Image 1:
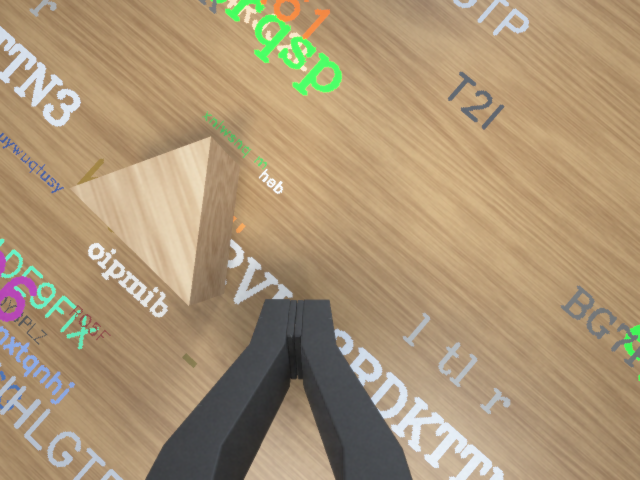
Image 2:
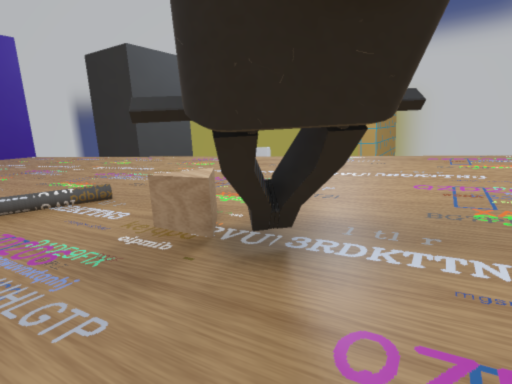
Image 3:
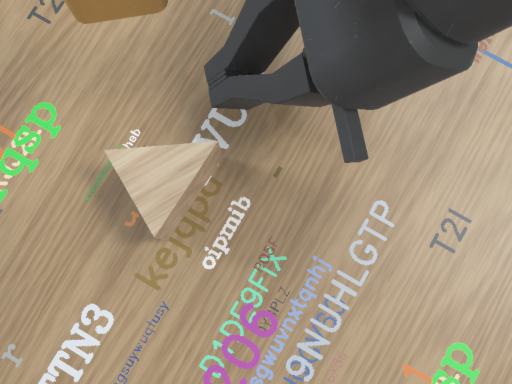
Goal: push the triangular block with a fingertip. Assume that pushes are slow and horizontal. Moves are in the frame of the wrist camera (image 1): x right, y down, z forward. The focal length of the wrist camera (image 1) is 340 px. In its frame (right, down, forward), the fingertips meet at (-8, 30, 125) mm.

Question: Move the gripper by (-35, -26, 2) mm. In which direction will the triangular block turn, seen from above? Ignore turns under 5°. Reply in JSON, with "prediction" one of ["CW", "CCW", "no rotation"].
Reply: {"prediction": "CW"}
